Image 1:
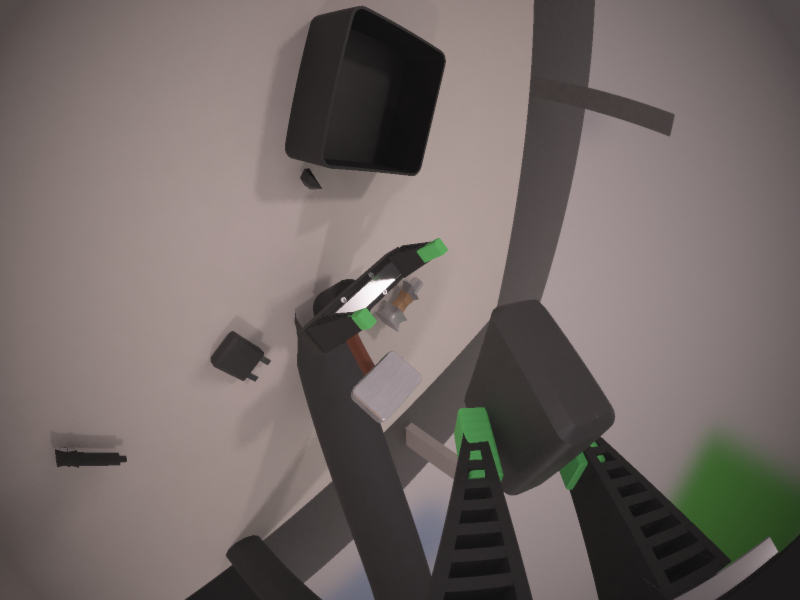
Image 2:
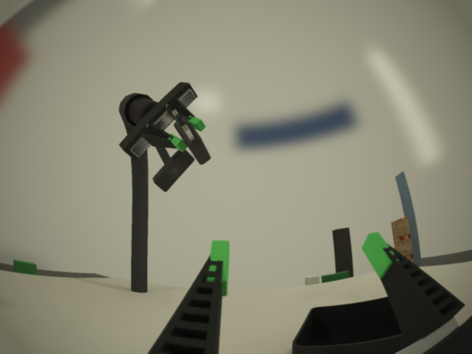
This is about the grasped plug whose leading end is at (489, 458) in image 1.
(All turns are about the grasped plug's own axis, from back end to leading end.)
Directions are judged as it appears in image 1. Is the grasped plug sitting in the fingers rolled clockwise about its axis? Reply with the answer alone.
No
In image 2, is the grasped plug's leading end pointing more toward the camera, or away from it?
Toward
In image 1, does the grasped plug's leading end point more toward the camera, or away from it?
Away
